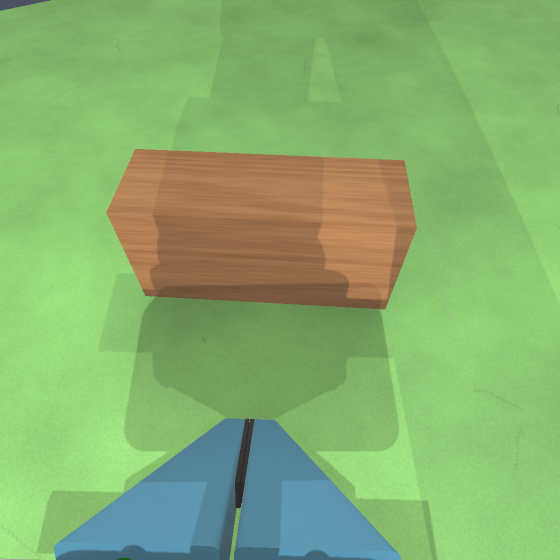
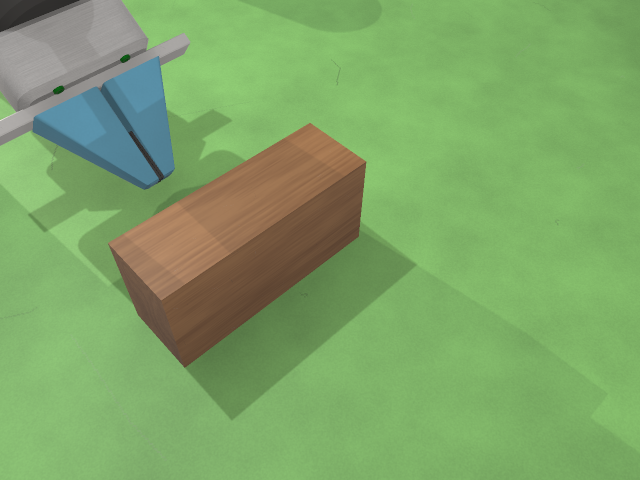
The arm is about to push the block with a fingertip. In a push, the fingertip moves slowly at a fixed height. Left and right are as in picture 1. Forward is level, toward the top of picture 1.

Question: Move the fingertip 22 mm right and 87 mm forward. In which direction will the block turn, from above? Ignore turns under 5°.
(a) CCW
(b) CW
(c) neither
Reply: a

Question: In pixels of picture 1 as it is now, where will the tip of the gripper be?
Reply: (309, 226)

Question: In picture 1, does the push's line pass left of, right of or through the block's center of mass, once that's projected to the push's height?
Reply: Right of it
